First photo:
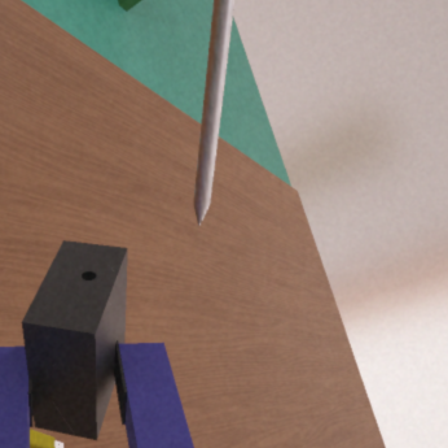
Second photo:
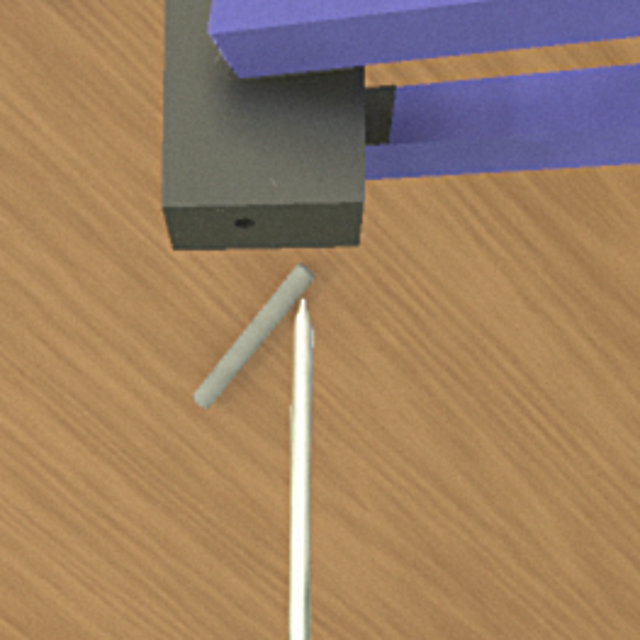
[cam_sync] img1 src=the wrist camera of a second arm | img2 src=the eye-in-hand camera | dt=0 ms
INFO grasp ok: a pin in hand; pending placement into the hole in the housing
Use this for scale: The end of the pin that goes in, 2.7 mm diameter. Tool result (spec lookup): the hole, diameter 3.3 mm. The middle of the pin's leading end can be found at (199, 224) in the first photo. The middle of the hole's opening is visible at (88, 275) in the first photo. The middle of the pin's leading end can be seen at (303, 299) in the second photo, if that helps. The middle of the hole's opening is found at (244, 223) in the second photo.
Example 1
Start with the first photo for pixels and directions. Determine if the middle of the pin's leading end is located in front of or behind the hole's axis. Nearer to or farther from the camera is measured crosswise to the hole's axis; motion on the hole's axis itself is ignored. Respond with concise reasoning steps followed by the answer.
The first photo: tip at (199, 224), hole at (88, 275)
The second photo: tip at (303, 299), hole at (244, 223)
Let g be the gap along the axis, d the offset away from the first photo's camera, and s the offset to the right in the first photo
s ≈ 20.0 mm
In the first photo it looks 8.0 mm out along the axis: 0.8 g + 0.6 d - 0.06 s = 8.0
In the second photo it looks 7.5 mm across the axis (right is positive): -0.97 d - 0.23 s = 7.5
Solving: g = 20.9 mm, d = -12.5 mm
Answer: in front
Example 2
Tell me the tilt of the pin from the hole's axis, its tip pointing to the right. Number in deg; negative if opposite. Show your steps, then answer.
Tip at (199, 224)
30 mm back along its center line: (220, 31)
If it were straight, that would be at (222, 32)
The difference has a component of 2.0 px to the left
At about 7.66 px/mm, that's 2.0 / 7.66 = 0.3 mm
Its back end leans asin(0.3 / 30) = 1° that way, so its tip points to the right
Answer: 1
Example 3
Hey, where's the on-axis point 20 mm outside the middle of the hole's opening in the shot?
(86, 190)
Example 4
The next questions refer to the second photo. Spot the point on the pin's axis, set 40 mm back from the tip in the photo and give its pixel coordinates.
(299, 611)
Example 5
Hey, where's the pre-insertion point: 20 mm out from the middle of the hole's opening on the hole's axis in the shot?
(243, 354)
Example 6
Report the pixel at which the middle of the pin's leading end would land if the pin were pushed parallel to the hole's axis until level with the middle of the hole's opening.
(304, 145)
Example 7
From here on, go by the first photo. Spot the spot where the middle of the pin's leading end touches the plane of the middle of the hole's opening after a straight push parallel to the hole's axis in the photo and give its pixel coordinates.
(187, 317)
